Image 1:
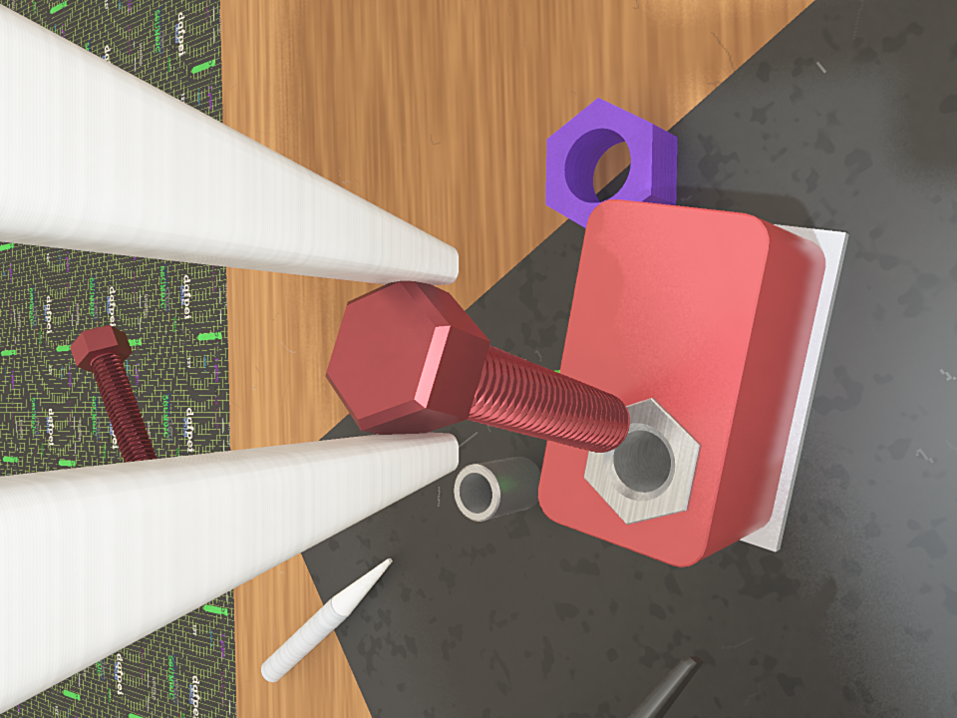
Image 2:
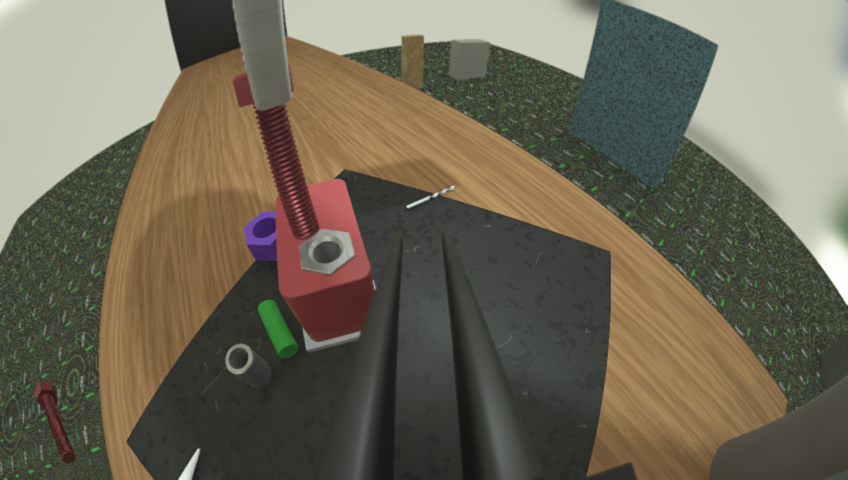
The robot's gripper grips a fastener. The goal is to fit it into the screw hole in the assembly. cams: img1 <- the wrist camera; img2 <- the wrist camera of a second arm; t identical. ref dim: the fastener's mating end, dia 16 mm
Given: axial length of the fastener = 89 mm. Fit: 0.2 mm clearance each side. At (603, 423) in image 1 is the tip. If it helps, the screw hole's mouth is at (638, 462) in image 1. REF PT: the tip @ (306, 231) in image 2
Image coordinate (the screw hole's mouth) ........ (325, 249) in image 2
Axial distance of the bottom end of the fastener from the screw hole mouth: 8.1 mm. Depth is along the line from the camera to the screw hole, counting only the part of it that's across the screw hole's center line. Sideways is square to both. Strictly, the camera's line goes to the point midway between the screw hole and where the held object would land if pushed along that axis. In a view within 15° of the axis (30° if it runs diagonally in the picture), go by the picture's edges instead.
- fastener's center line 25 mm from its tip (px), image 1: (556, 407)
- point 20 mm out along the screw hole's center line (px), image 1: (603, 470)
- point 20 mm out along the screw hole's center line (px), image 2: (317, 223)
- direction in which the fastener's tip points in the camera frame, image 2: [0.07, 0.79, 0.61]
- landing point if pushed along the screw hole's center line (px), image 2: (310, 241)
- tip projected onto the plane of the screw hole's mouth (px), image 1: (617, 421)
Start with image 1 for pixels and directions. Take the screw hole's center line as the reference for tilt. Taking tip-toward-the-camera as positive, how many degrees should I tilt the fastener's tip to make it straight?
3 degrees
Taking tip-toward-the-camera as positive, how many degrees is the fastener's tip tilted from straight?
-3 degrees
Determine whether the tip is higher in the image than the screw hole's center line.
yes
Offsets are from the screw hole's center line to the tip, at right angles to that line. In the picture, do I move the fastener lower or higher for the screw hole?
Move it lower in the picture.
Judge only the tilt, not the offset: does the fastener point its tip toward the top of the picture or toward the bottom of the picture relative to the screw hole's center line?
down
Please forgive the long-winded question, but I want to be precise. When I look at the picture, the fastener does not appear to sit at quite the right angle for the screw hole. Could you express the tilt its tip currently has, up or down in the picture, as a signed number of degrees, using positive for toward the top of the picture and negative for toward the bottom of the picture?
-11°
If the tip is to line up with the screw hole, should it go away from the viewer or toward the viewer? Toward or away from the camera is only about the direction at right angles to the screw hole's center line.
toward
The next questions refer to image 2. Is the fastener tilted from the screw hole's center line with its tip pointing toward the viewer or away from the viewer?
toward
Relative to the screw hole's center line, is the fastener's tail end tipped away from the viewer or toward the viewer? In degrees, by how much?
12 degrees away
